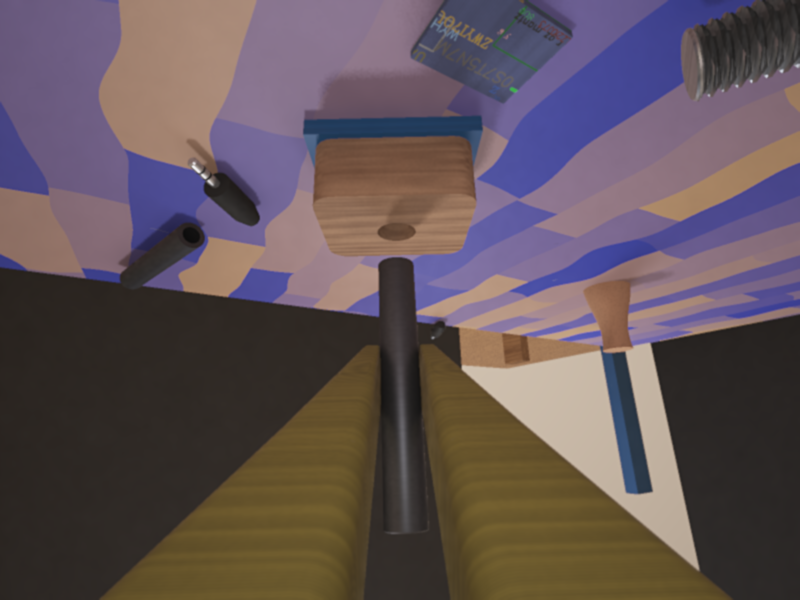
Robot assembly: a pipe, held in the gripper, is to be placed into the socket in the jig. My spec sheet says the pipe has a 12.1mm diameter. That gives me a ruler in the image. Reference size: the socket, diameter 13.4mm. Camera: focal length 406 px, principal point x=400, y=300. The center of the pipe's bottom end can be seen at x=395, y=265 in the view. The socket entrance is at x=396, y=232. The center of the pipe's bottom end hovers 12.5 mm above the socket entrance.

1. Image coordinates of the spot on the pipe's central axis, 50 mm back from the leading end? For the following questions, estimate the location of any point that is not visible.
x=401, y=417
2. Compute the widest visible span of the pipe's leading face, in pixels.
35 px
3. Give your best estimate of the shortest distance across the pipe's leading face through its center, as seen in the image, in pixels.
17 px
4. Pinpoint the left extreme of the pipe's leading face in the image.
x=378, y=266
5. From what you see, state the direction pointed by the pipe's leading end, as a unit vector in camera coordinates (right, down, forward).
[-0.04, -0.92, 0.39]
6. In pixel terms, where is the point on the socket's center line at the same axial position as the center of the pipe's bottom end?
x=397, y=265
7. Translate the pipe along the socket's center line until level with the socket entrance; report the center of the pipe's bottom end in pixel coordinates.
x=395, y=232
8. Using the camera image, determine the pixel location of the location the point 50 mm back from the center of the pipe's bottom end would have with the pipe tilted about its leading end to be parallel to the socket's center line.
x=399, y=419
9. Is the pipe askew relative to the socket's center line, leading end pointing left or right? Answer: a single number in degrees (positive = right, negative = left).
-1
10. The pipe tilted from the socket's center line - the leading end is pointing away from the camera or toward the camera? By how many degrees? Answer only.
Away, 5 degrees
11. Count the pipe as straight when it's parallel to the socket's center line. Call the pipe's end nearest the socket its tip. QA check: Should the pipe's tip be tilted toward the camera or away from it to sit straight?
The tip should be tilted 5° toward the camera.
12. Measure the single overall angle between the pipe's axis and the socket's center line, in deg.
5 degrees
